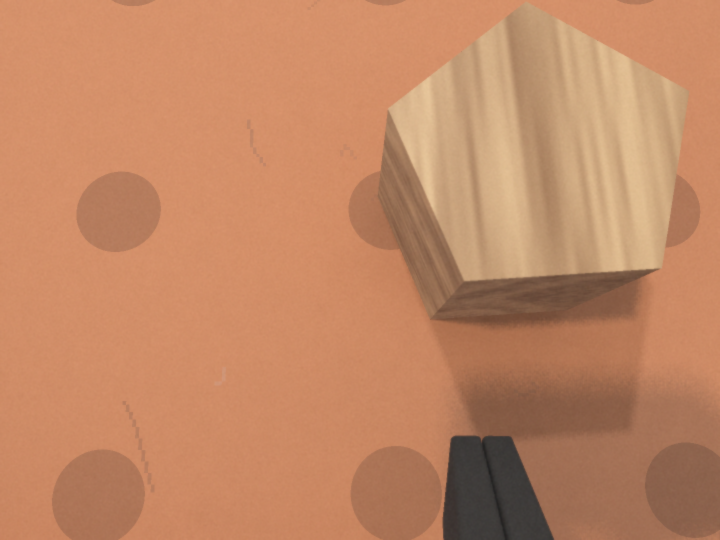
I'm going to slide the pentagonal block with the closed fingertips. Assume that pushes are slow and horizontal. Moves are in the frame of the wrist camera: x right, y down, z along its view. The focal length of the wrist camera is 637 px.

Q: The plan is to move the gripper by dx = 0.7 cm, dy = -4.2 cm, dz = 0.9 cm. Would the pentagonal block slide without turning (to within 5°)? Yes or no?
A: Yes

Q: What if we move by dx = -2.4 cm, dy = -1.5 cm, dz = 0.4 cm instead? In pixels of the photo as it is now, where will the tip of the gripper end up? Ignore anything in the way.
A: [335, 391]
